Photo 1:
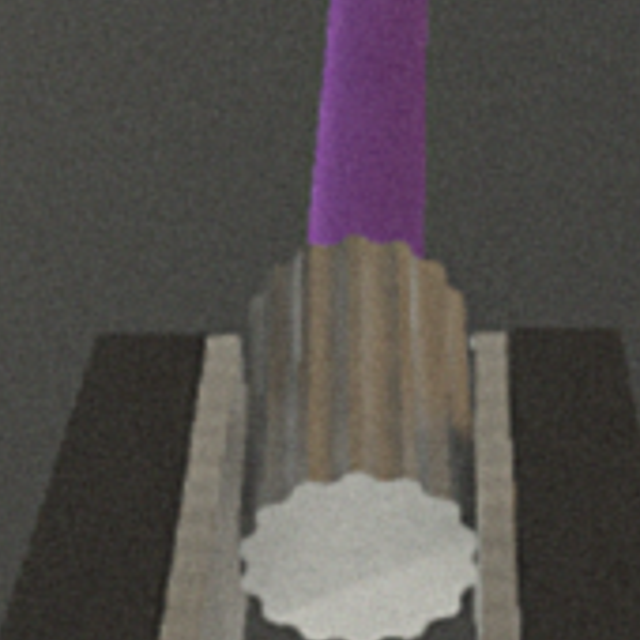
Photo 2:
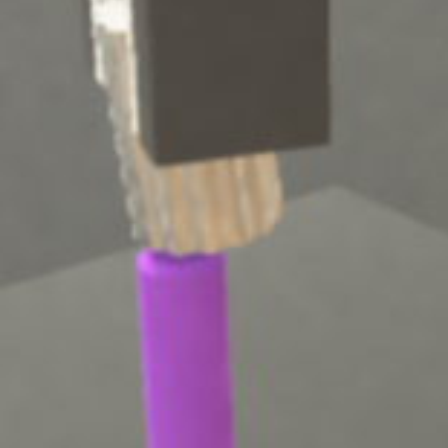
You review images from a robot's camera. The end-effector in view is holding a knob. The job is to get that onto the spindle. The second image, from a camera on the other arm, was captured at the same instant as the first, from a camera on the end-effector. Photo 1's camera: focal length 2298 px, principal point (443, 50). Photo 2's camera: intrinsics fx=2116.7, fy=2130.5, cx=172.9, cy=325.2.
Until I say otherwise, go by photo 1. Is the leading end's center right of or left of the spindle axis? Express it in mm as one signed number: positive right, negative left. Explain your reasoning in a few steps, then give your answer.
Leading end at (357, 320), spindle at (361, 334)
Gap along the axis ≈ 2.8 mm
Pushed straight on, it lands at (358, 297)
Its miss has a component of 4.9 px left
Scale that way ≈ 14.09 px/mm
Offset = 4.9 / 14.09 = 0.3 mm
Final answer: -0.3
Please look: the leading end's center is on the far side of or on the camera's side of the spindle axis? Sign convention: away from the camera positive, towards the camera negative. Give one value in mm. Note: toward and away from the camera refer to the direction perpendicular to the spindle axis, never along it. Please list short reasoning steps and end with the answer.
Photo 1: leading end at (357, 320), spindle at (361, 334)
Photo 2: leading end at (208, 219), spindle at (180, 250)
Let g be the gap along the axis, d the offset away from photo 1's camera, and s the offset to the right in photo 1
s ≈ -0.3 mm
In photo 1 it looks -1.0 mm out along the axis: 0.56 g + 0.83 d = -1.0
In photo 2 it looks 2.9 mm out along the axis: 0.92 g - 0.05 d - 0.38 s = 2.9
Solving: g = 2.9 mm, d = -3.1 mm
Final answer: -3.1
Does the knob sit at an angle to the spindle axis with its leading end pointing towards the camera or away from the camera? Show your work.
If it were straight, the knob would be seen about 34° from end-on
It's seen about 41° from end-on
Its tail end leans 41 - 34 = 7° away from the camera, so its leading end points towards the camera
Final answer: towards
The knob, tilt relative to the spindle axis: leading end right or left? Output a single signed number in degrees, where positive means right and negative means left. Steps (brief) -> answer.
Leading end at (357, 320)
20 mm back along its center line: (359, 530)
If it were straight, that would be at (346, 501)
The difference has a component of 14.5 px right
At about 16.1 px/mm, that's 14.5 / 16.1 = 0.9 mm
Its tail end leans asin(0.9 / 20) = 3° that way, so its leading end points left
Final answer: -3
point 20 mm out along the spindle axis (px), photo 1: (351, 512)
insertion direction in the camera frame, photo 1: [0.00, -0.46, 0.89]
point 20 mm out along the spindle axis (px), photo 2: (169, 55)
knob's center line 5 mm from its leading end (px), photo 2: (200, 173)
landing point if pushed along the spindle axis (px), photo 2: (210, 245)
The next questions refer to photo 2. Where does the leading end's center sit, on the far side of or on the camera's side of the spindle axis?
far side
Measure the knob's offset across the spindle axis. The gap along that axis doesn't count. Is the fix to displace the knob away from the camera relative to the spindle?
No
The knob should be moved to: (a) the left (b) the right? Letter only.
a
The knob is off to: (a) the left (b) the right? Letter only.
b
